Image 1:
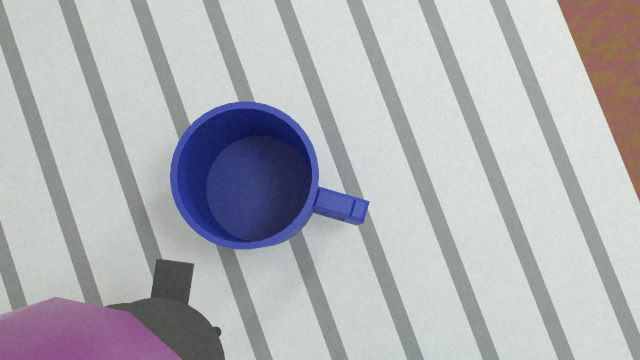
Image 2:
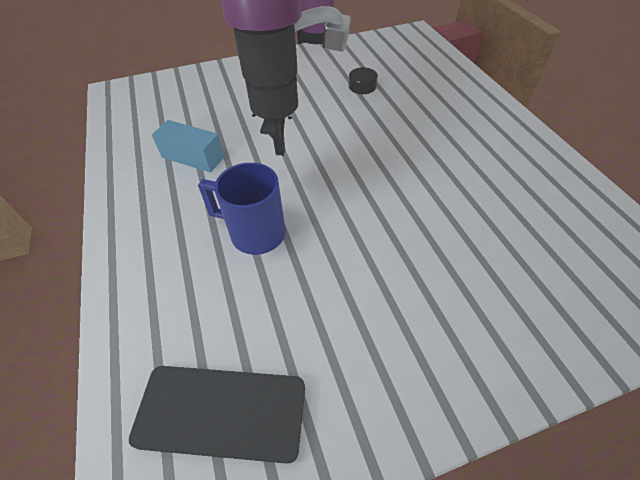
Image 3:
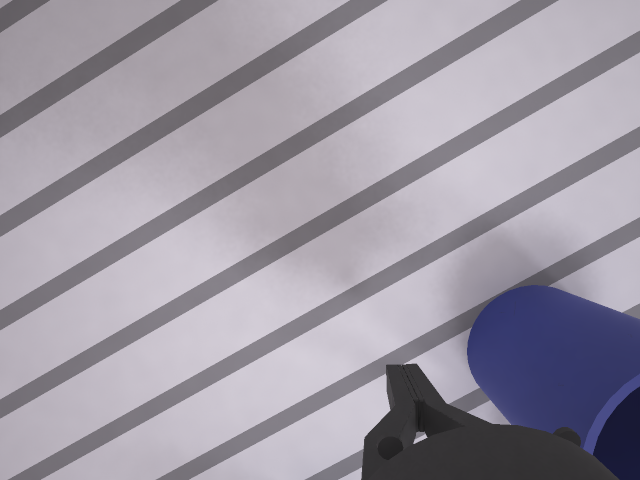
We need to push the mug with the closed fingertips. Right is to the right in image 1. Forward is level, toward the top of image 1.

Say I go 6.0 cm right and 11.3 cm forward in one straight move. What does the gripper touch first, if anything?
The mug
